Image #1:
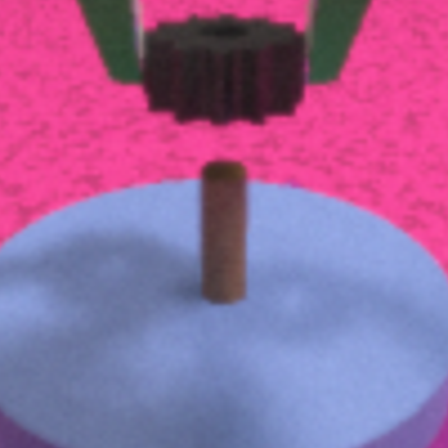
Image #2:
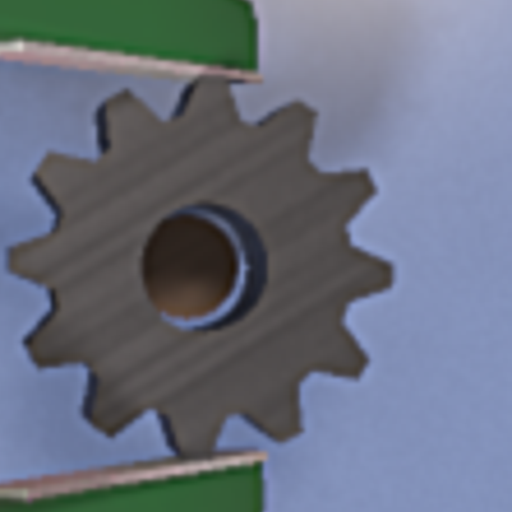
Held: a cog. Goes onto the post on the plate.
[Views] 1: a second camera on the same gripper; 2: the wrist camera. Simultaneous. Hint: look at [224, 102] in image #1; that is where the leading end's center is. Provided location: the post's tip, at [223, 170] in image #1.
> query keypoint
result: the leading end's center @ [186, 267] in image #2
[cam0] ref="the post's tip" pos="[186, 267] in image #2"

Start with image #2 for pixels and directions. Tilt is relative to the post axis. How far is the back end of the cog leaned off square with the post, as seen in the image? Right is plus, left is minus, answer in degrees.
6.5°
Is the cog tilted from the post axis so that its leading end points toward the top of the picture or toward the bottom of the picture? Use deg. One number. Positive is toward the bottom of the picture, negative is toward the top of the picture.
0.1
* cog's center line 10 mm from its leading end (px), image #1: [223, 48]
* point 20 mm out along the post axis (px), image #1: [223, 70]
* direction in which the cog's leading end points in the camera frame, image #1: [0.00, 0.95, 0.30]
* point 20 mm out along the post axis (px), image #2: [184, 267]
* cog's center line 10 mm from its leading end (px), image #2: [200, 267]
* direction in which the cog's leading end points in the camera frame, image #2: [-0.20, 0.02, 0.98]
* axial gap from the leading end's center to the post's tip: 13.8 mm
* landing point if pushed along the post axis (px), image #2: [188, 267]
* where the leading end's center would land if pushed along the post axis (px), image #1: [224, 169]
